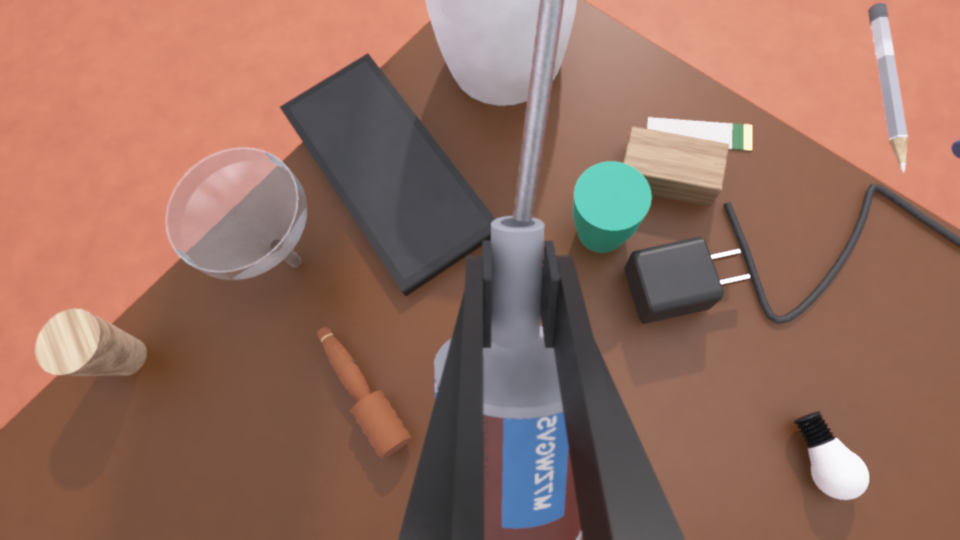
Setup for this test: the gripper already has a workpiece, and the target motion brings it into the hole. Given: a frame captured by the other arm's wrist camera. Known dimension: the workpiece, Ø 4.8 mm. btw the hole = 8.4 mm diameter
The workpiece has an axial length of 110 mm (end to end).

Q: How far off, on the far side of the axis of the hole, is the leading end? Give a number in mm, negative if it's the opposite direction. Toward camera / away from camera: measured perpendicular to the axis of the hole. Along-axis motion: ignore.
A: -0.6
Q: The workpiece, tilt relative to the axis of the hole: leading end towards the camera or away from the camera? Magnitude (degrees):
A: 11.3 degrees away
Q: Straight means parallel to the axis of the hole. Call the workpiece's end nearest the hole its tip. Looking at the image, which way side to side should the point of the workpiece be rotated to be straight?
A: Right
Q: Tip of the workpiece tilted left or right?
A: Left
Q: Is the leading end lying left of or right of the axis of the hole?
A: right
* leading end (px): (522, 216)
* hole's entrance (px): (517, 222)
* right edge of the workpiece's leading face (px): (532, 217)
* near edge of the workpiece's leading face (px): (522, 221)
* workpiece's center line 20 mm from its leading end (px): (533, 136)
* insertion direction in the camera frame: [0.00, 0.93, 0.36]
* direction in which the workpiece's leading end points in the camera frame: [-0.08, 0.84, 0.54]
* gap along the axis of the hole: 1.6 mm
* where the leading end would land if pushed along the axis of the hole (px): (522, 223)
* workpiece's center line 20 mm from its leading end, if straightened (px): (524, 131)
